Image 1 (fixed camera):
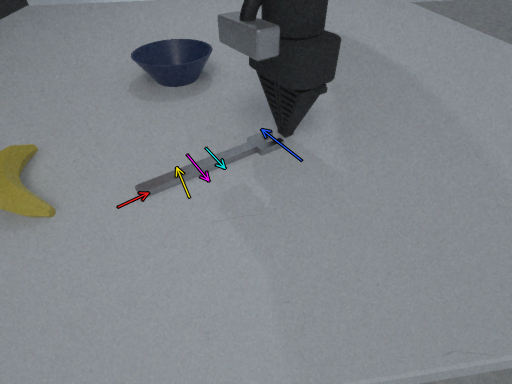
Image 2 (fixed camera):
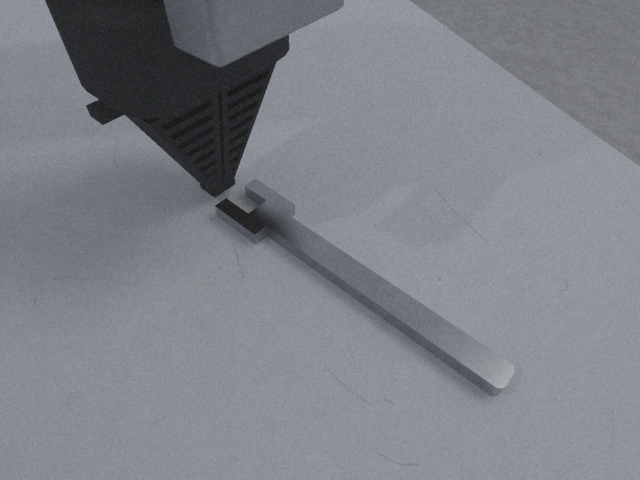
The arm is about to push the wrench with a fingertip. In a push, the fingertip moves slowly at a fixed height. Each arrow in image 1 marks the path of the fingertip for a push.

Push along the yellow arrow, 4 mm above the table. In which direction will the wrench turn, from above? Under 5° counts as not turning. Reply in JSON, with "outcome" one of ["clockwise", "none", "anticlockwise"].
{"outcome": "clockwise"}
